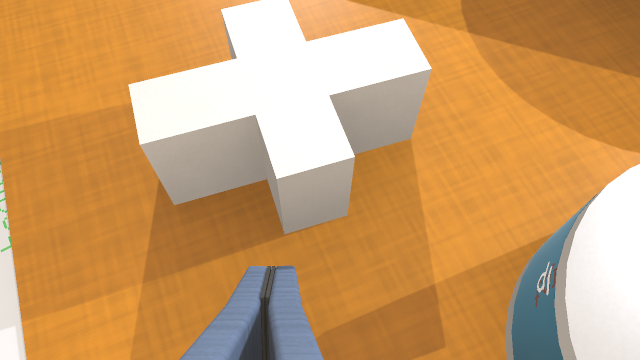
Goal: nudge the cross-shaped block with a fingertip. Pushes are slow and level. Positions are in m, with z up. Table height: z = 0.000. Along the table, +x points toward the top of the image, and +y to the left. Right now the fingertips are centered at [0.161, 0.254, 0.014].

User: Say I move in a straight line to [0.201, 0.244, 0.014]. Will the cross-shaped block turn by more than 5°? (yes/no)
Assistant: yes

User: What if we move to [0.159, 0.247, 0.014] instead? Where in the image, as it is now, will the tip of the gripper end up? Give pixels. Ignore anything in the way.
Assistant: [303, 320]

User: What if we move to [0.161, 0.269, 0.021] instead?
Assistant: [200, 304]
